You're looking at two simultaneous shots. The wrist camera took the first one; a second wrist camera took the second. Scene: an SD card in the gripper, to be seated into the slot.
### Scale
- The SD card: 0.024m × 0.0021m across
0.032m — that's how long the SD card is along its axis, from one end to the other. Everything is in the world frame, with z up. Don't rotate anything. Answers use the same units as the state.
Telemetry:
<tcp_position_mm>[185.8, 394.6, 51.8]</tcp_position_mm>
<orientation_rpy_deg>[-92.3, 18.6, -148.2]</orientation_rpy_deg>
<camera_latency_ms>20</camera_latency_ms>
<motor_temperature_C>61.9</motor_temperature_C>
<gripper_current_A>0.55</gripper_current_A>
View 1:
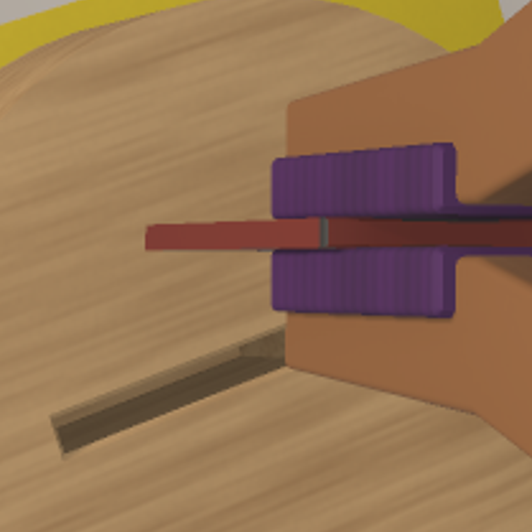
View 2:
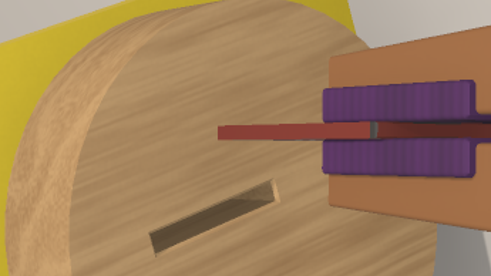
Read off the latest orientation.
[-92.3, 18.6, -148.2]
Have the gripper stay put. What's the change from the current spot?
[0.0, 0.0, 0.0]
